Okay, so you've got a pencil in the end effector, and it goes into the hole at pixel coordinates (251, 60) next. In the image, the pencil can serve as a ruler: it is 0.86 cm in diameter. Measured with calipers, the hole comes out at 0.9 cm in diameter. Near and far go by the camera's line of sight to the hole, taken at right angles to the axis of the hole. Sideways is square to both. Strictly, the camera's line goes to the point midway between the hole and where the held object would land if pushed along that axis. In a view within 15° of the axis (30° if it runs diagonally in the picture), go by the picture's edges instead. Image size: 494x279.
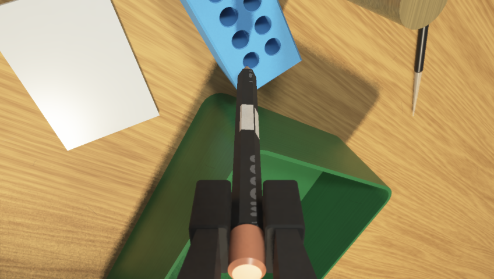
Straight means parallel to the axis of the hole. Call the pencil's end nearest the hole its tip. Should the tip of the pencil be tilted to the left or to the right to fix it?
The tip should be tilted to the left.
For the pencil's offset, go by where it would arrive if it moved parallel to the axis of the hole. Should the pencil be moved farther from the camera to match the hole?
Yes
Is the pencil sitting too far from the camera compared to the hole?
No
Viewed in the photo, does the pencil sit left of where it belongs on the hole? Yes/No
Yes
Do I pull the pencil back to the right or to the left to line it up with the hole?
right
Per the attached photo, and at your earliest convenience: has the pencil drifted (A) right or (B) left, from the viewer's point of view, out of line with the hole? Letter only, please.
B
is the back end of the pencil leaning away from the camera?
no
